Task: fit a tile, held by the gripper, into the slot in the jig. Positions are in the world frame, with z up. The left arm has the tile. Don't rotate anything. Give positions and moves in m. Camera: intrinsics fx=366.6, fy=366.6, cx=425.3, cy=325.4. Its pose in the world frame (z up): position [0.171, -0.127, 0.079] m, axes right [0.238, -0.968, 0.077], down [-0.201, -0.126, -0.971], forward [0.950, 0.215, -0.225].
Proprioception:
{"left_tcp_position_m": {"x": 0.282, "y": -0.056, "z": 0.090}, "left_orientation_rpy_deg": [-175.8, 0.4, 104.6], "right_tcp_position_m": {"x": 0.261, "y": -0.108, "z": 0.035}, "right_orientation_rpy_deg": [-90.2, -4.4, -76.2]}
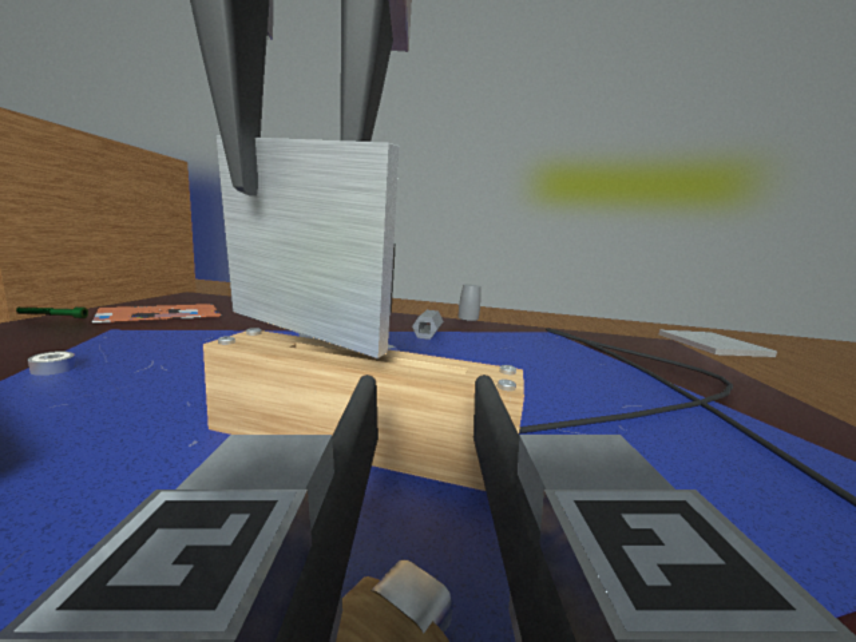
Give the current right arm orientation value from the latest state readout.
[-90.2, -4.4, -76.2]
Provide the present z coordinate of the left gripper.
0.090
